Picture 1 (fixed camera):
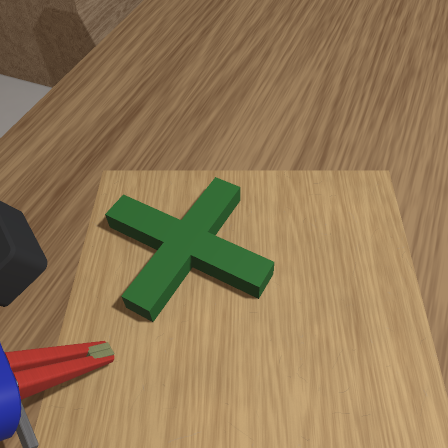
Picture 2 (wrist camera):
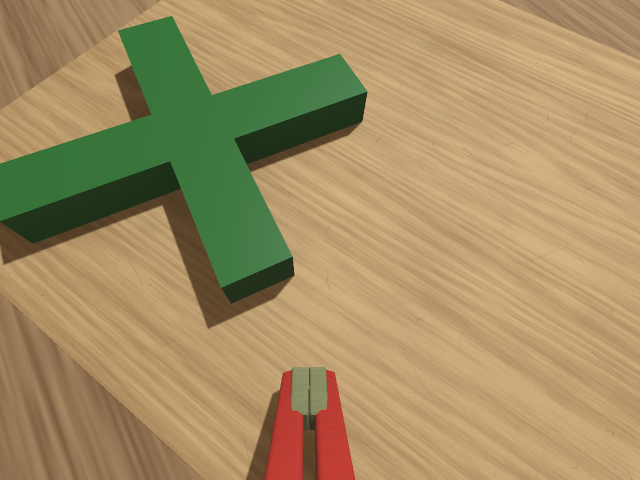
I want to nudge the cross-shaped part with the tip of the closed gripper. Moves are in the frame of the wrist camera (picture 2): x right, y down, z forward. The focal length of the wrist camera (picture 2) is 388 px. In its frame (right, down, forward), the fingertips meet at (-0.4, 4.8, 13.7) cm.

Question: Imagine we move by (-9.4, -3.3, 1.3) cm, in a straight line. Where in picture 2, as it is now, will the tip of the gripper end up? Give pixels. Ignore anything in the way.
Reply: (66, 276)

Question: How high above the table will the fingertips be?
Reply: 0.9 cm

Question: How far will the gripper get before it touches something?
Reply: All the way
